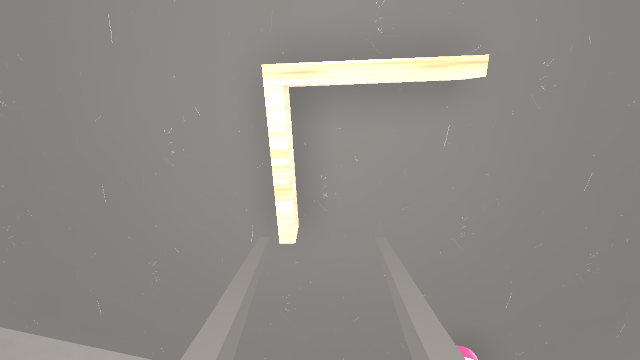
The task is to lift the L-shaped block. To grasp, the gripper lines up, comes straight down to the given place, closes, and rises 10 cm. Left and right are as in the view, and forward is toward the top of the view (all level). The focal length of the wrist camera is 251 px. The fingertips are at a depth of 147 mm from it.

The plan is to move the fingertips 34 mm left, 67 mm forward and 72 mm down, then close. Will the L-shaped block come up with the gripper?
Yes

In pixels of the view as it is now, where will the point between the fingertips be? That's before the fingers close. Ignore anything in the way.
(278, 114)
